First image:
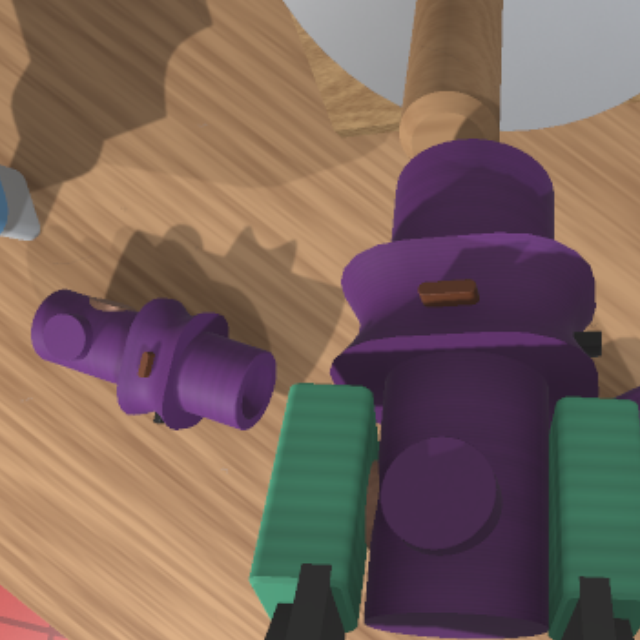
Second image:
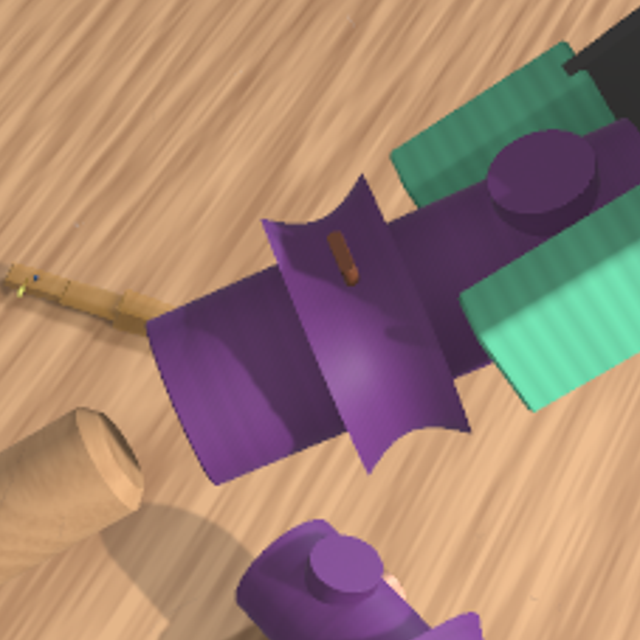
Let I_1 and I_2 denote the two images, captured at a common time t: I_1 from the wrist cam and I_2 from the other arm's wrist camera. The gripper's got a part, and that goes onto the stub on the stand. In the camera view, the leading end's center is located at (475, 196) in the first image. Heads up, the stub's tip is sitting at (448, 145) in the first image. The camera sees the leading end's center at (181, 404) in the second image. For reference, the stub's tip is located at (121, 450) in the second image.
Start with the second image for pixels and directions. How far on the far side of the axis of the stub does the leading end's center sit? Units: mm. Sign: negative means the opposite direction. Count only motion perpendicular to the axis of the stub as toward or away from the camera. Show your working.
The second image: leading end at (181, 404), stub at (121, 450)
The first image: leading end at (475, 196), stub at (448, 145)
Let g be the gap along the axis, d the offset away from the second image's camera, and s the offset downward in the second image
s ≈ -1.4 mm
In the second image it looks 9.5 mm out along the axis: 0.97 g + 0.22 d = 9.5
In the first image it looks 4.4 mm across the axis (right is positive): 0.81 d - 0.58 s = 4.4
Solving: g = 8.8 mm, d = 4.4 mm
So: 4.4
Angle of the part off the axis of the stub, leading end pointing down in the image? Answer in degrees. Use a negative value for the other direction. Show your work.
Leading end at (181, 404)
30 mm back along its center line: (406, 307)
If it were straight, that would be at (393, 282)
The difference has a component of 27.7 px down in the image
At about 8.12 px/mm, that's 27.7 / 8.12 = 3.4 mm
Its rear end leans asin(3.4 / 30) = 7° that way, so its leading end points up in the image
So: -7
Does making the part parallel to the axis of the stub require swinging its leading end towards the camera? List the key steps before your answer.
If it were straight, the part would be seen about 79° from end-on
It's seen about 85° from end-on
Its rear end leans 85 - 79 = 6° away from the camera, so its leading end points towards the camera
So: No
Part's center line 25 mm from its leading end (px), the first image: (468, 347)
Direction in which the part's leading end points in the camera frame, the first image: [0.03, -0.93, 0.38]
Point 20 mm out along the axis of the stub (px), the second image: (259, 371)
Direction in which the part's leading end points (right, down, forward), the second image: [-0.89, 0.37, 0.25]
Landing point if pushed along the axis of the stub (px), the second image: (122, 437)
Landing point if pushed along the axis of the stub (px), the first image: (477, 157)
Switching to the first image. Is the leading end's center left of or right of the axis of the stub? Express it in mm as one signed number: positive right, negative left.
4.4
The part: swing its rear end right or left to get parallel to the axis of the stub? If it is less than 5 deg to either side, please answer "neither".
neither
